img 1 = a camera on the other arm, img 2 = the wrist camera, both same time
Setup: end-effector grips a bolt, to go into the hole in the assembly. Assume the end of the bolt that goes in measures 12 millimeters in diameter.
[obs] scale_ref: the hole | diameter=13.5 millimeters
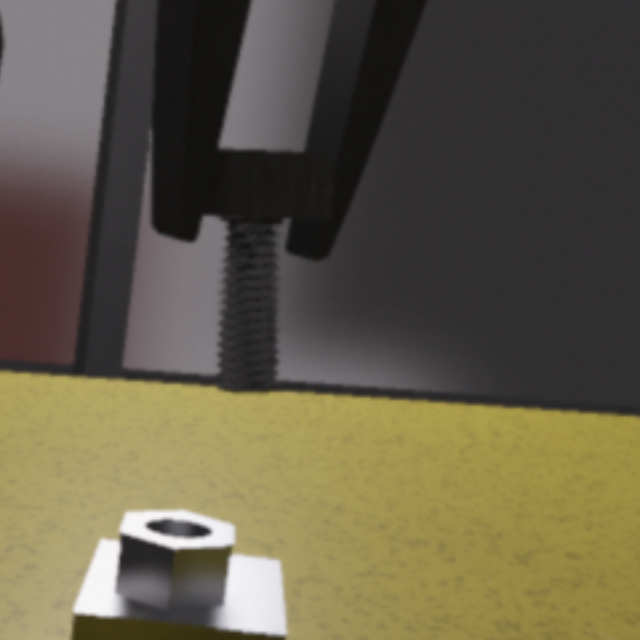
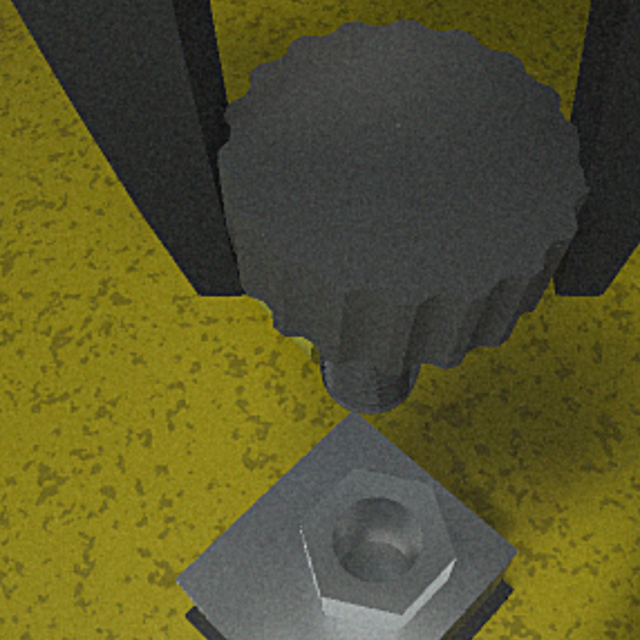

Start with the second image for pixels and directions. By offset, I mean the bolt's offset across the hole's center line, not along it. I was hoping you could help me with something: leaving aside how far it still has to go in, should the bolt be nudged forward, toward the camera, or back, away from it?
forward
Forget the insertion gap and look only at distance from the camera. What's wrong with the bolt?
Too far from the camera.
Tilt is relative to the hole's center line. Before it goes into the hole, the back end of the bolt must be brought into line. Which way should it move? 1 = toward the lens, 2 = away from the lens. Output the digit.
2
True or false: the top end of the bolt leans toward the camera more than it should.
True
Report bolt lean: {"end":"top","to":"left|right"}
{"end":"top","to":"right"}
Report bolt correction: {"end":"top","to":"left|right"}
{"end":"top","to":"left"}
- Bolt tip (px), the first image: (247, 389)
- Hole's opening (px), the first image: (178, 528)
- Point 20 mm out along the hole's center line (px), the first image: (192, 426)
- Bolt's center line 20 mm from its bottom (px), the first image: (250, 280)
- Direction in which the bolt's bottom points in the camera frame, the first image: [-0.03, 0.99, 0.12]
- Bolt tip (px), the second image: (368, 371)
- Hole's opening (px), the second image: (377, 539)
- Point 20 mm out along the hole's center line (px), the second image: (380, 491)
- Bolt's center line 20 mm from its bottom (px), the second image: (382, 289)
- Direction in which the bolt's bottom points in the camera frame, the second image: [-0.11, 0.32, 0.94]
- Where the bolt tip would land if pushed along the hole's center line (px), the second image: (366, 466)
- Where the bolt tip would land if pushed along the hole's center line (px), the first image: (226, 545)
